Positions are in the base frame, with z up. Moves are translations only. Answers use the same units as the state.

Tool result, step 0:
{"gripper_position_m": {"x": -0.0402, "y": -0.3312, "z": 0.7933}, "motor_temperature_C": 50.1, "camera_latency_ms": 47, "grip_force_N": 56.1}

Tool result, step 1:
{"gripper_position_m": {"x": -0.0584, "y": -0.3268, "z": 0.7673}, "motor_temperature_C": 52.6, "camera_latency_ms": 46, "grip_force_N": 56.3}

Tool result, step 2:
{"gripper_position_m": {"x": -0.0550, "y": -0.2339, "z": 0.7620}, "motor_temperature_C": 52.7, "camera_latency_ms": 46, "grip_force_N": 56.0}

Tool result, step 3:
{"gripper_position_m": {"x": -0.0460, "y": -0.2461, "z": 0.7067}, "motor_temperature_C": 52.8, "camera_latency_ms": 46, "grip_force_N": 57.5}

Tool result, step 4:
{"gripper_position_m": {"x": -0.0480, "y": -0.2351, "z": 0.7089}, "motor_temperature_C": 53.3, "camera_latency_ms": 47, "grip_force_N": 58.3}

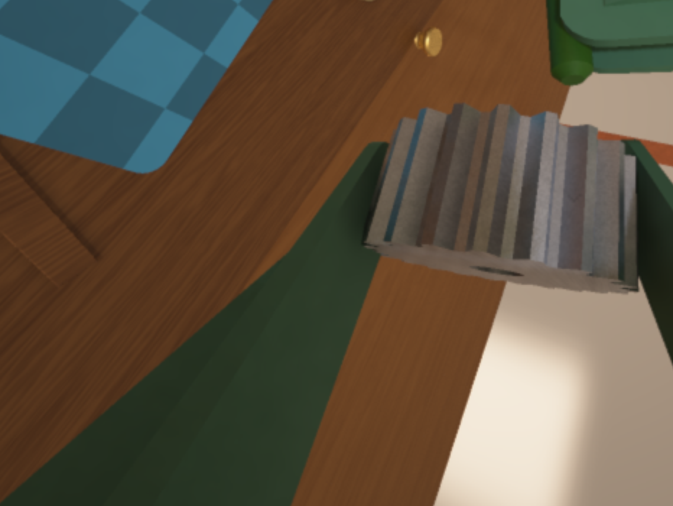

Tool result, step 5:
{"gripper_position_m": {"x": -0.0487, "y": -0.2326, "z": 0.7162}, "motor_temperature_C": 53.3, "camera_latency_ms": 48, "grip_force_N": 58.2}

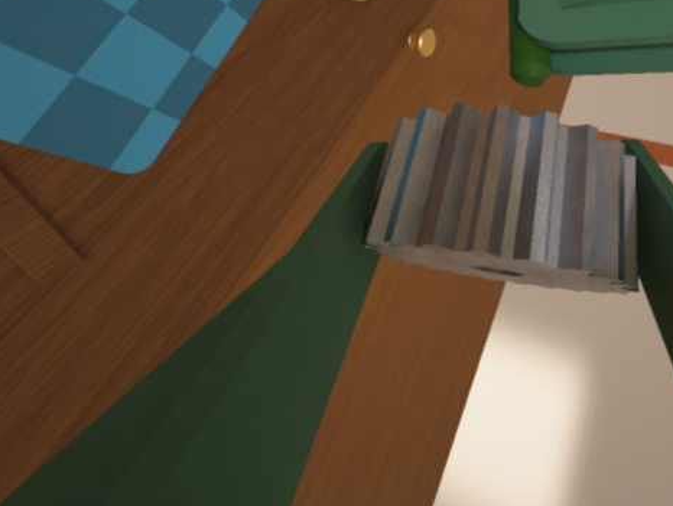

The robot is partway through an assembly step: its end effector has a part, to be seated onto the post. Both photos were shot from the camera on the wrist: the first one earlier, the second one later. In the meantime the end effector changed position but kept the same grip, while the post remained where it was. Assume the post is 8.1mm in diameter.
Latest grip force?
58.2 N

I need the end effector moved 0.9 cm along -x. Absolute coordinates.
{"x": -0.0577, "y": -0.2326, "z": 0.7162}

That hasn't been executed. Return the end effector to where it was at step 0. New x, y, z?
{"x": -0.0402, "y": -0.3312, "z": 0.7933}
